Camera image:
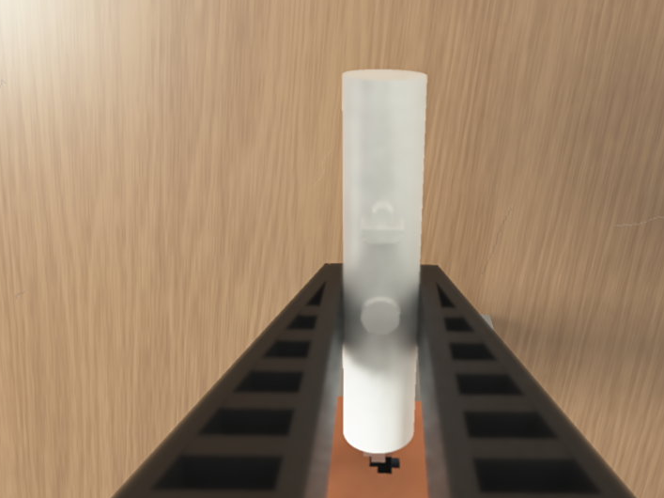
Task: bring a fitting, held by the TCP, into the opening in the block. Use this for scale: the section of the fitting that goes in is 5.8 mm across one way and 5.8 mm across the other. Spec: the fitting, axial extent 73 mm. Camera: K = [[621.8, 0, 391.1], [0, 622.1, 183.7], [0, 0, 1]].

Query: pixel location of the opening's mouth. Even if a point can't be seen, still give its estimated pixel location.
(384, 462)
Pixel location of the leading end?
(378, 451)
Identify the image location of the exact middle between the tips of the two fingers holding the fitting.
(381, 291)
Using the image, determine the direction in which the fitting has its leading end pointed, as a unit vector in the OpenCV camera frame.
[-0.02, 0.95, 0.30]
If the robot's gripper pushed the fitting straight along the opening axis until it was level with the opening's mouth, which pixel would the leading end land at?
(377, 461)
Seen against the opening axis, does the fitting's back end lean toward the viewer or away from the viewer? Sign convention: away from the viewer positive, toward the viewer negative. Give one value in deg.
0
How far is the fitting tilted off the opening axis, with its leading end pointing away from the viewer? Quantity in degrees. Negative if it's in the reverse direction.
0
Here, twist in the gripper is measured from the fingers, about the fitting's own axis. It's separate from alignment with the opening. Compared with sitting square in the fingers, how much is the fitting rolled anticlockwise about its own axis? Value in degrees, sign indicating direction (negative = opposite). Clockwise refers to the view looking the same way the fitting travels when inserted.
0
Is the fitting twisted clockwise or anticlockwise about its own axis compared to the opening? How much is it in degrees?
0 deg
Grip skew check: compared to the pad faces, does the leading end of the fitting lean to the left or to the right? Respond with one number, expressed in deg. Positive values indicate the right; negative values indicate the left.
0
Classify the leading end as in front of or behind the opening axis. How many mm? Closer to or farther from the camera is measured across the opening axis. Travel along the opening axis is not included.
0.1 mm in front
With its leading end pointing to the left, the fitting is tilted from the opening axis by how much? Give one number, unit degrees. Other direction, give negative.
-4
